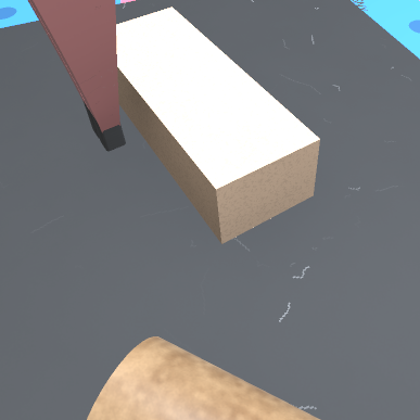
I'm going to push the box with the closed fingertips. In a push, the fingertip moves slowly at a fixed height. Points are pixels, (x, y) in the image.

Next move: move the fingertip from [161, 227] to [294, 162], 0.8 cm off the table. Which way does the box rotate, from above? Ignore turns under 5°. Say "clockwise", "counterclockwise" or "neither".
counterclockwise
